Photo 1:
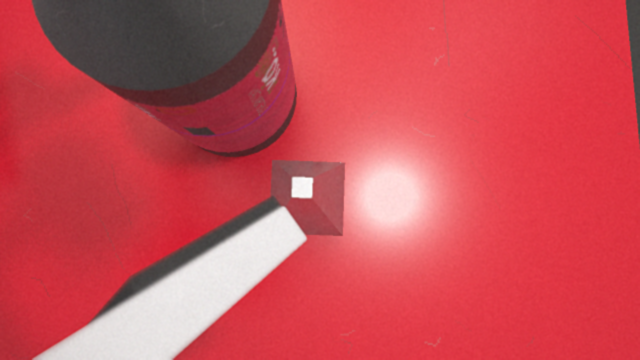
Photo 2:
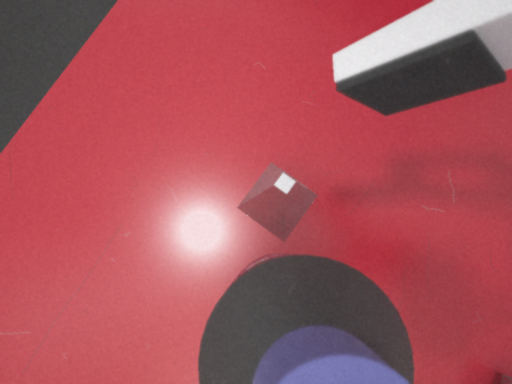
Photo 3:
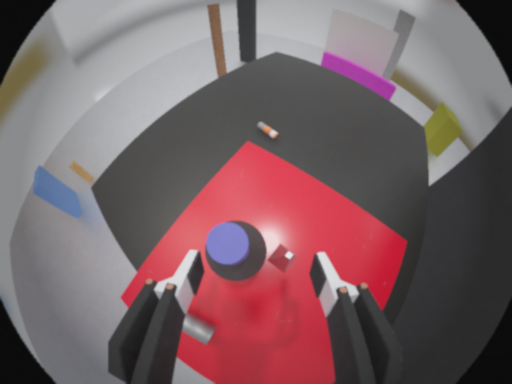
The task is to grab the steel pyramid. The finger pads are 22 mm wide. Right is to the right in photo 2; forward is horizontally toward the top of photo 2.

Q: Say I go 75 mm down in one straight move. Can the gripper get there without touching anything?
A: No.
